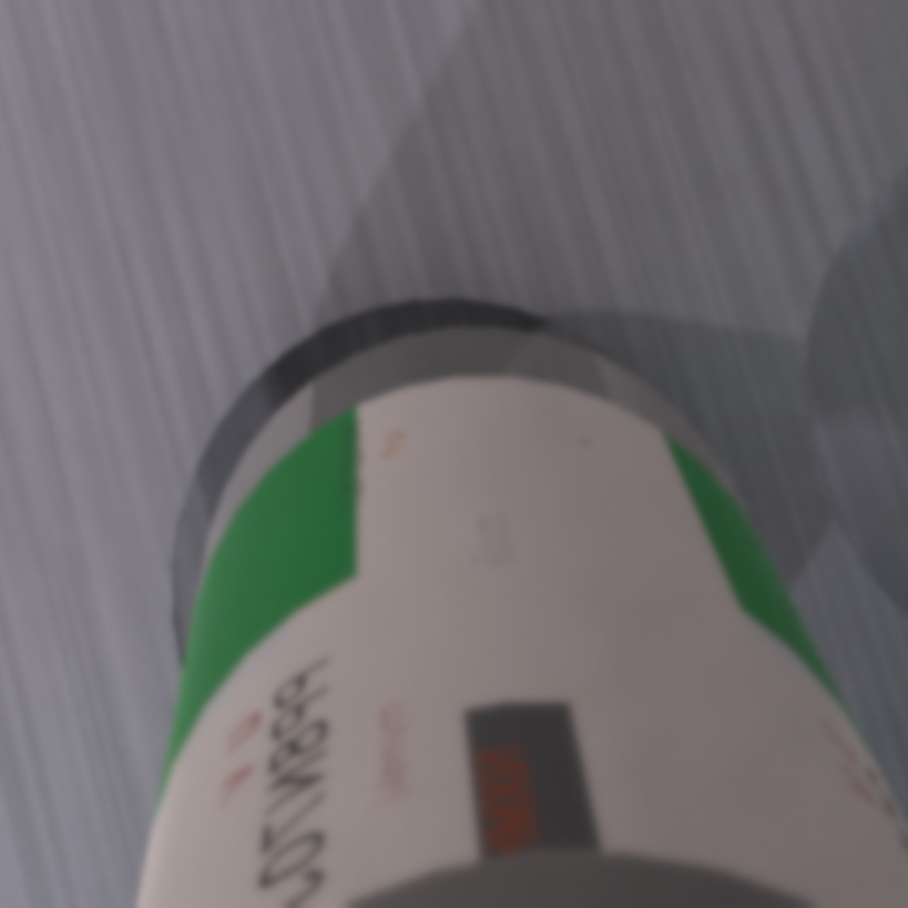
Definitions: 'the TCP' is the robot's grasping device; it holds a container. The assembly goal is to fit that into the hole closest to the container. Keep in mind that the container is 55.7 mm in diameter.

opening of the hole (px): [450, 589]
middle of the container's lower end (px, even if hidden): [479, 599]
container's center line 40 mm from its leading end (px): [514, 844]
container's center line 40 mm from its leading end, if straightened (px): [509, 761]
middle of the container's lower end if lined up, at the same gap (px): [453, 611]
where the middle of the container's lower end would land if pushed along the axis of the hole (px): [475, 577]
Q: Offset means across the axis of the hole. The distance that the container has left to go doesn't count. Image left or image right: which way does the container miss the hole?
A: Image right
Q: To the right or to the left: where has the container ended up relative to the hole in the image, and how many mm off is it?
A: To the right, 2.7 mm
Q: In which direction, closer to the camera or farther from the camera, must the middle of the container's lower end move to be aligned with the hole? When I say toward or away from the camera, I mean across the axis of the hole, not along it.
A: farther
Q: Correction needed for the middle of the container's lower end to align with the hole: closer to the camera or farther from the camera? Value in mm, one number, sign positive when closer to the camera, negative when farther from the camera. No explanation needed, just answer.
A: -0.8
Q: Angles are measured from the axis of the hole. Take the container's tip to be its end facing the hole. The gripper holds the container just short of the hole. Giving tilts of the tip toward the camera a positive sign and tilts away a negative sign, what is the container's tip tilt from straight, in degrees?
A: +9°
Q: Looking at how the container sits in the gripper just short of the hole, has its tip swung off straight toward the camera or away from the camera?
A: Its tip has swung 9° toward the camera.
